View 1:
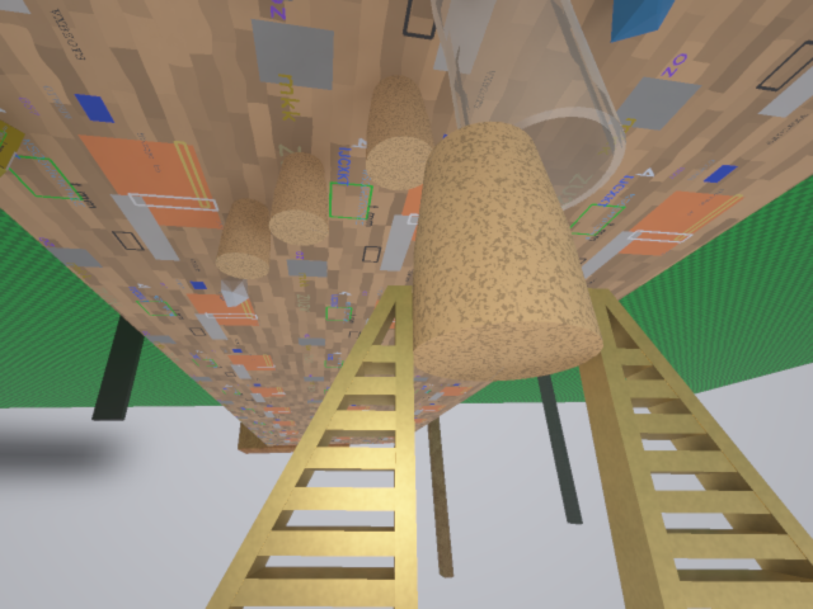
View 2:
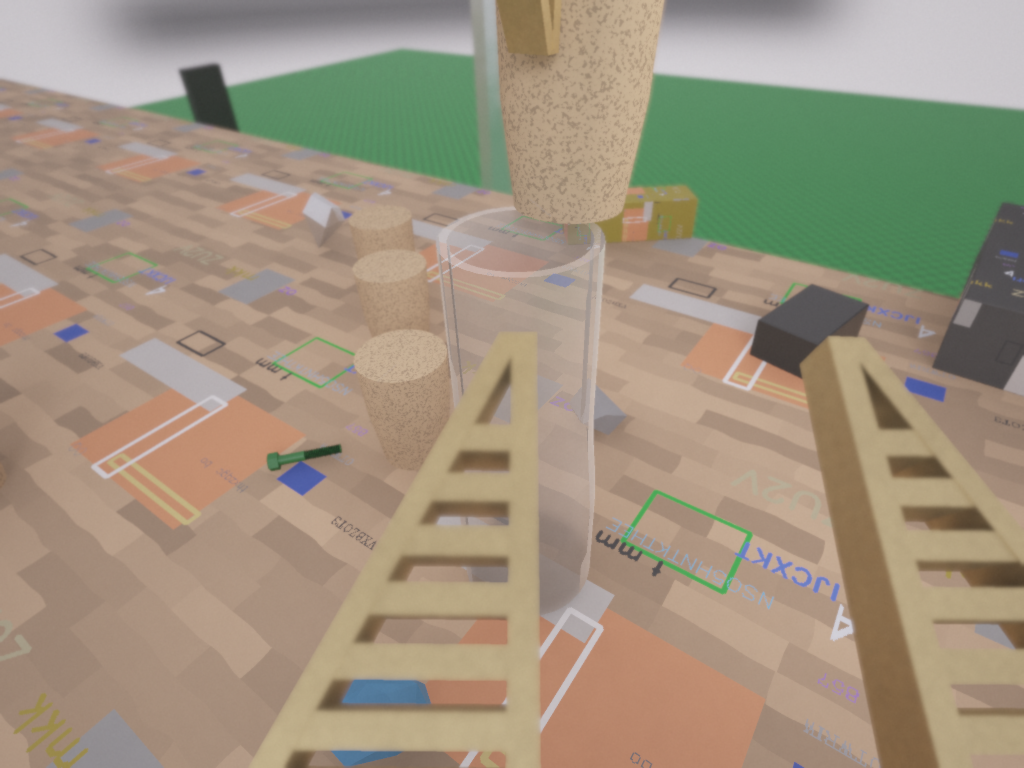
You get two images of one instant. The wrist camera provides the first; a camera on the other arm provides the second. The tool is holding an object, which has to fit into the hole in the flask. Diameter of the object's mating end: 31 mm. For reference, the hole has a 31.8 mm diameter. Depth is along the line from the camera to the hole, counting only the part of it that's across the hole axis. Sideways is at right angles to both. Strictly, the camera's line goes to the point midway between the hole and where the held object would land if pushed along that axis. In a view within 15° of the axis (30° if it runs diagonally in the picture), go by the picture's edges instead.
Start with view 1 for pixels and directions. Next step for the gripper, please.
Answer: Swing the object's tail end 2.5 degrees to the right, pivoting on its leading end. Shift the object 13.3 mm to the right and 10.9 mm further from the camera. Then push it straight in.
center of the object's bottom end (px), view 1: [479, 168]
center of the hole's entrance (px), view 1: [542, 173]
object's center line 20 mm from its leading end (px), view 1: [487, 240]
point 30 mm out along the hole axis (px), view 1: [571, 280]
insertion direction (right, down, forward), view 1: [-0.04, -0.91, 0.42]
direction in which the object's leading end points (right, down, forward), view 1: [0.01, -0.90, 0.43]
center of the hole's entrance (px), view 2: [520, 237]
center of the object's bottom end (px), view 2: [568, 204]
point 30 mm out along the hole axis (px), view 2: [516, 86]
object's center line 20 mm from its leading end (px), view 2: [573, 111]
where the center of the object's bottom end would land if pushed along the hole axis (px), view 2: [568, 213]
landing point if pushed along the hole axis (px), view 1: [478, 161]
